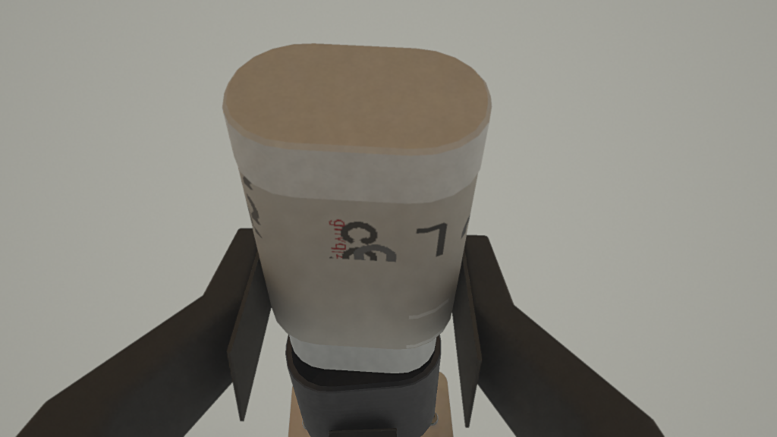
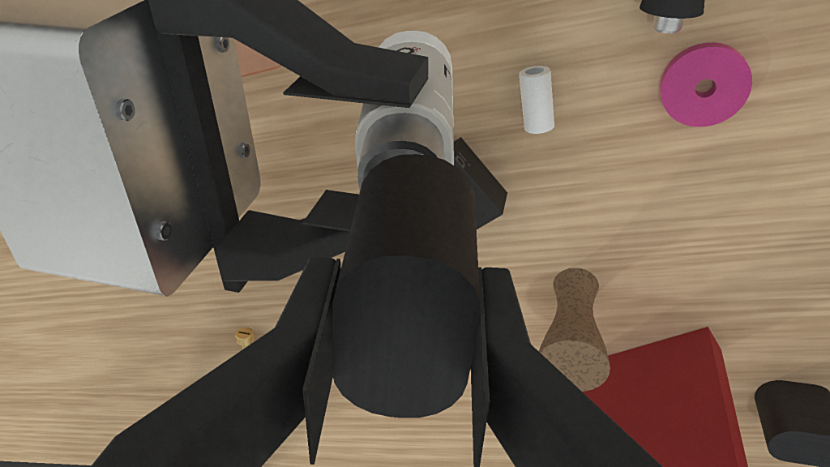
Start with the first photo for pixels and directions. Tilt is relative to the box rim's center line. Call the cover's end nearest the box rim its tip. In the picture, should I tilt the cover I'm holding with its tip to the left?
No
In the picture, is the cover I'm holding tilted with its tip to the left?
Yes
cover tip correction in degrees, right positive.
2
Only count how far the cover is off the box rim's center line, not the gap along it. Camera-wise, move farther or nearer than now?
Nearer
